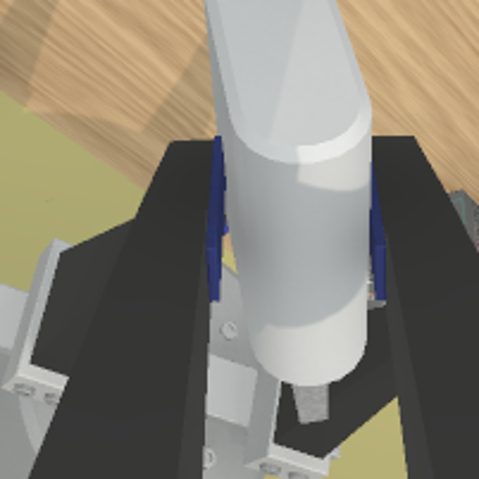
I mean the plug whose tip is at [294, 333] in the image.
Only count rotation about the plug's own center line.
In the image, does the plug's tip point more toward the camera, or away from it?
Away
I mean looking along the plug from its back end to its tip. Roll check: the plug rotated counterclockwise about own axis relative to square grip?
Yes
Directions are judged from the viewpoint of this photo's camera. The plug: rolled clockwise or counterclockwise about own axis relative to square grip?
Counterclockwise
